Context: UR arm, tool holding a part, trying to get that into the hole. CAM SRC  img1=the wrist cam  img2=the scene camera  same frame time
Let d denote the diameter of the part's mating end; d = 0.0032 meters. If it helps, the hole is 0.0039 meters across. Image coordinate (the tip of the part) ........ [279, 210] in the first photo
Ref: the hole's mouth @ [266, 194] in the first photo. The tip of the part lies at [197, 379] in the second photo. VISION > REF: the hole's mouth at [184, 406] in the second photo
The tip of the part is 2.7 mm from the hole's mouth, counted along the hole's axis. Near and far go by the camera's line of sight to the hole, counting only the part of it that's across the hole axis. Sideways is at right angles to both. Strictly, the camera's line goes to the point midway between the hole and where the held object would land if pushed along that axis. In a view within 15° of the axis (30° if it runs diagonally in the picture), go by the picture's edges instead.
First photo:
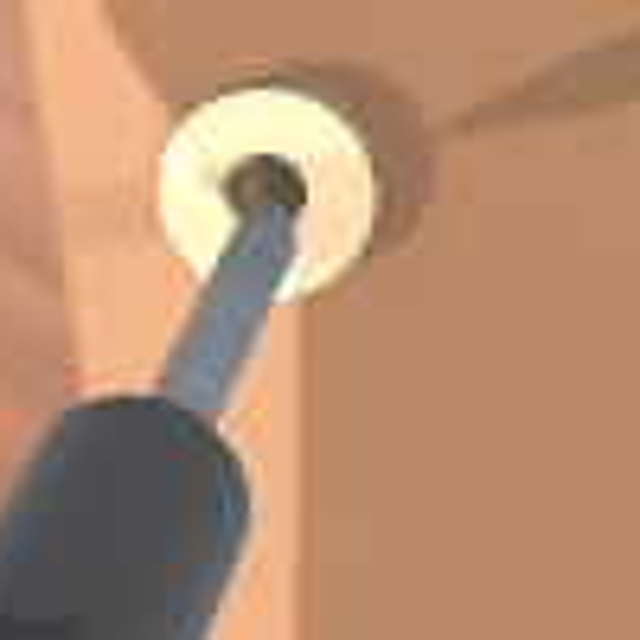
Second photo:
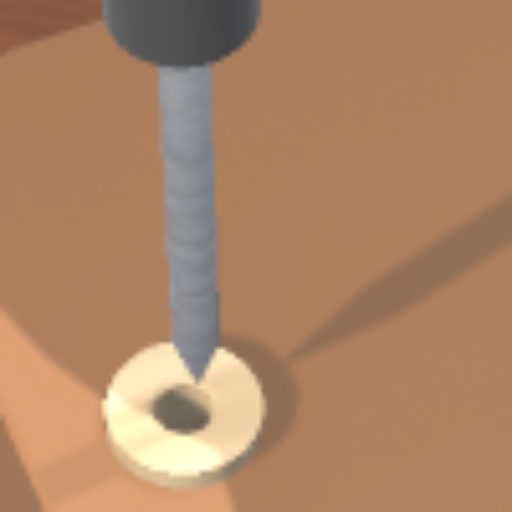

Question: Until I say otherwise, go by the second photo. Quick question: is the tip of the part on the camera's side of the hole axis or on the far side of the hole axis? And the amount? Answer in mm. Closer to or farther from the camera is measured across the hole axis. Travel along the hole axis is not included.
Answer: 0.3 mm to the far side
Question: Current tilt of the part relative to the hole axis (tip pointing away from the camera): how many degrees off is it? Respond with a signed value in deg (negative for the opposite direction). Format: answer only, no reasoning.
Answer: 0
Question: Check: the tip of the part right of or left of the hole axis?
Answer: right
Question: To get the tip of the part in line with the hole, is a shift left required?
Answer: yes
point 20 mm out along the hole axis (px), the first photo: [198, 328]
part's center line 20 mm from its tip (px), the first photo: [211, 348]
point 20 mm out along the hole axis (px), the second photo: [175, 228]
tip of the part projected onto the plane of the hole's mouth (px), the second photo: [198, 402]
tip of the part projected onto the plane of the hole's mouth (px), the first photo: [287, 194]
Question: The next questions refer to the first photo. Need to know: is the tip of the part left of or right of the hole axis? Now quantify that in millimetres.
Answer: 0.9 mm right
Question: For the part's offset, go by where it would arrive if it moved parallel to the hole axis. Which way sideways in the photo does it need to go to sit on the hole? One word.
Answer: left
